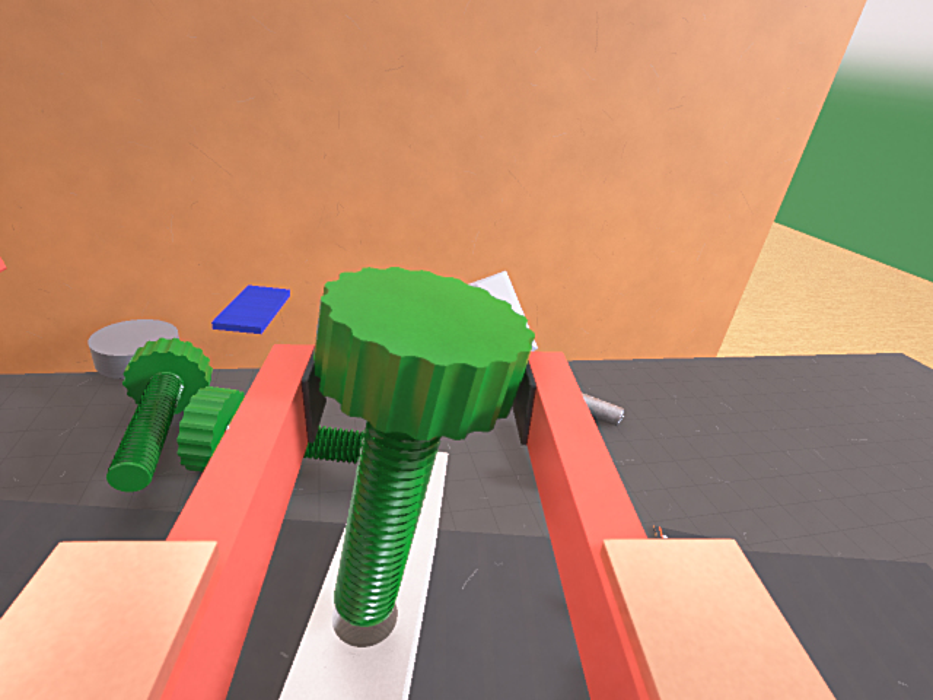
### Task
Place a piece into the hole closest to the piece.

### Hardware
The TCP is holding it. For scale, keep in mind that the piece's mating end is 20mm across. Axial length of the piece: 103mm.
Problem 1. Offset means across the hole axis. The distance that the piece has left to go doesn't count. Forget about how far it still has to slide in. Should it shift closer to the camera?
No
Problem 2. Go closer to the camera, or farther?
Farther.
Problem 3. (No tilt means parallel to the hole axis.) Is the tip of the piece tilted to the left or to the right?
The tip is tilted to the left.
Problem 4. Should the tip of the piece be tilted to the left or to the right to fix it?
The tip should be tilted to the right.
